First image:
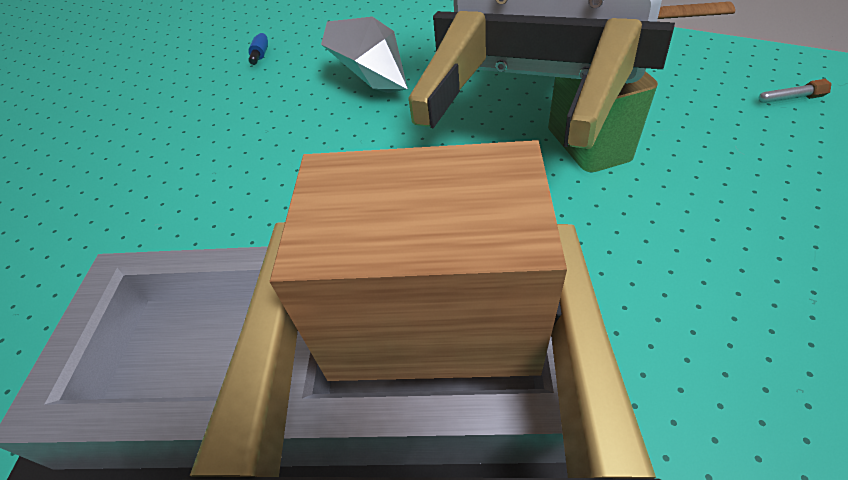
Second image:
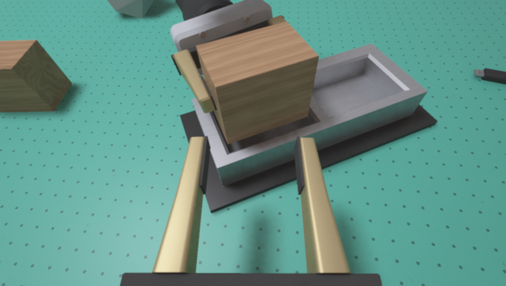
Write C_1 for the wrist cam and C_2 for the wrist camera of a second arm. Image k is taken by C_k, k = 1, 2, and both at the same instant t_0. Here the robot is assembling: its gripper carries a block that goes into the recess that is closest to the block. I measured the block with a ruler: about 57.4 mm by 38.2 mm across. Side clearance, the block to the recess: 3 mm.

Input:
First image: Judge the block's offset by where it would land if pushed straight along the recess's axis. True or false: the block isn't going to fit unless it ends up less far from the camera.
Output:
False
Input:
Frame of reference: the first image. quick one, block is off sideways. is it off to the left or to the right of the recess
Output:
to the right
